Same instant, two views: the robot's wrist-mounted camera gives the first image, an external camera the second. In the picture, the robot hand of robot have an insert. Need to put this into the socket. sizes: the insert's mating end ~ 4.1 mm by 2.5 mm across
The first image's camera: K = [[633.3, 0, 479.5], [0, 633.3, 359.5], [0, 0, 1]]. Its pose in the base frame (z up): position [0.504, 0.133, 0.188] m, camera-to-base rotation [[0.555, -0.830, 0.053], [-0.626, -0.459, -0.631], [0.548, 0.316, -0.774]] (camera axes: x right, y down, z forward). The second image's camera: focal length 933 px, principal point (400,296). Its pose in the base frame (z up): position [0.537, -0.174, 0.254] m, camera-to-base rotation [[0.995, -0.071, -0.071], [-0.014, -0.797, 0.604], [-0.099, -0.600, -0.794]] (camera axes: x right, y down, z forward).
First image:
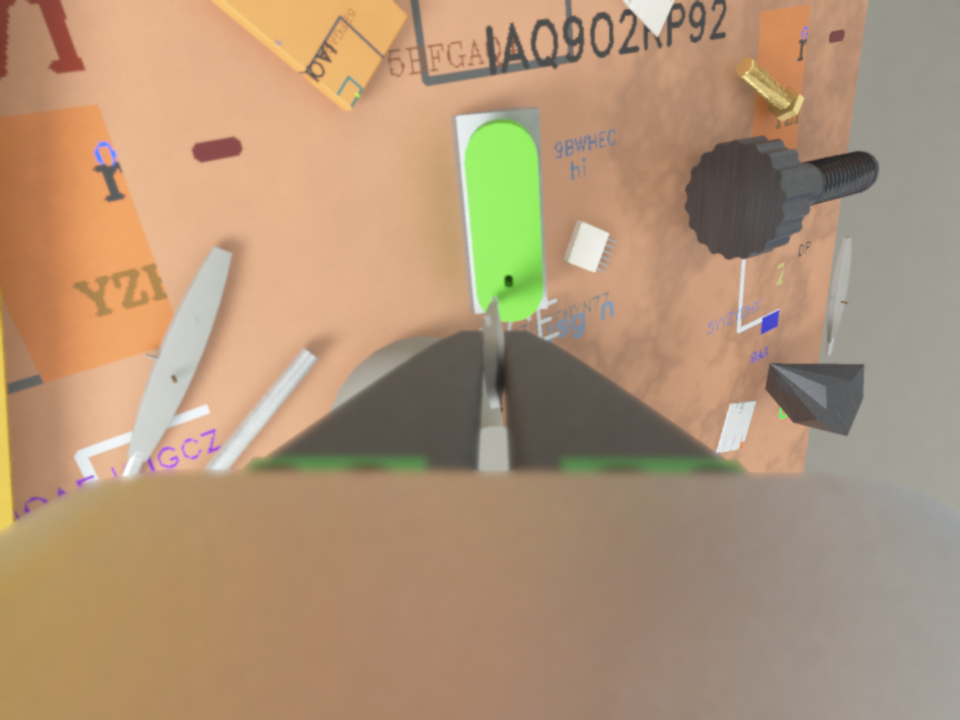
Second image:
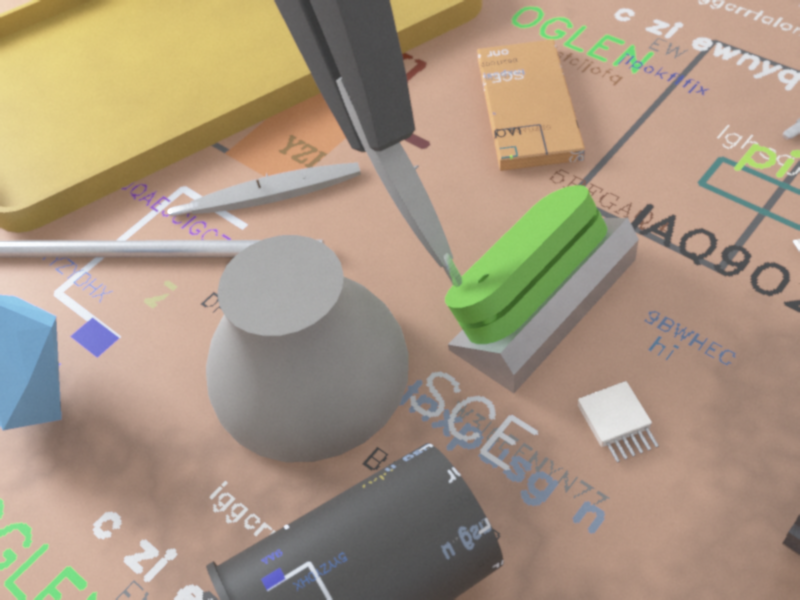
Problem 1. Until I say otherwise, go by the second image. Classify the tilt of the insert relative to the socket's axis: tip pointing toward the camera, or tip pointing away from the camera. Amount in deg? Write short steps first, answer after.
Tip at (459,284)
30 mm back along its center line: (414,204)
If it were straight, that would be at (411,207)
The difference has a component of 0.8 px away from the camera
At about 1.06 px/mm, that's 0.8 / 1.06 = 0.8 mm
Its tail end leans asin(0.8 / 30) = 2° that way, so its tip points toward the camera
=> Toward, 2°

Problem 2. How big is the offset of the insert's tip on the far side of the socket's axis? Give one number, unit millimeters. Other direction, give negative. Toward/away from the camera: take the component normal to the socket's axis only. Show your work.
The second image: tip at (459,284), socket at (483,278)
The first image: tip at (494,300), socket at (508,281)
Let g be the gap along the axis, d the offset away from the second image's camera, and s the offset to the right in the second image
s ≈ -7.5 mm
In the second image it looks 2.0 mm out along the axis: 0.91 g + 0.42 d + 0.01 s = 2.0
In the first image it looks -4.9 mm across the axis (right is positive): -0.87 d + 0.49 s = -4.9
Solving: g = 1.6 mm, d = 1.4 mm
=> 1.4

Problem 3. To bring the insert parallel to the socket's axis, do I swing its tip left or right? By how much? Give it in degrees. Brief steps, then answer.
Tip at (459,284)
30 mm back along its center line: (414,204)
If it were straight, that would be at (411,207)
The difference has a component of 4.4 px right
At about 3.32 px/mm, that's 4.4 / 3.32 = 1.3 mm
Its tail end leans asin(1.3 / 30) = 2° that way, so its tip points left
=> Right, 2°

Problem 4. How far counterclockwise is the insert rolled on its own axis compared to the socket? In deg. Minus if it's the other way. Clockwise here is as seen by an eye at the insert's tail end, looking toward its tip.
9

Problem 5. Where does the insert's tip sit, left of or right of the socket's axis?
Left

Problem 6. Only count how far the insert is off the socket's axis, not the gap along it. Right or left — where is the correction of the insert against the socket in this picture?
Right

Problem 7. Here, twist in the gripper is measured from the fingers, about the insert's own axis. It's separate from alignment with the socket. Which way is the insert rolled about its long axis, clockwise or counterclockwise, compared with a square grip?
Counterclockwise
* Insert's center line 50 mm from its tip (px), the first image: (493,358)
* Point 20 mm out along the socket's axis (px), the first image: (509,302)
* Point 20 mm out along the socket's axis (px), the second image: (452,226)
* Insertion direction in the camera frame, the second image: [0.50, 0.77, 0.39]
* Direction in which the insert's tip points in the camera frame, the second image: [0.47, 0.80, 0.37]
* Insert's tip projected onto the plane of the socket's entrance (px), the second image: (461,288)
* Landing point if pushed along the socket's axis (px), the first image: (494,298)
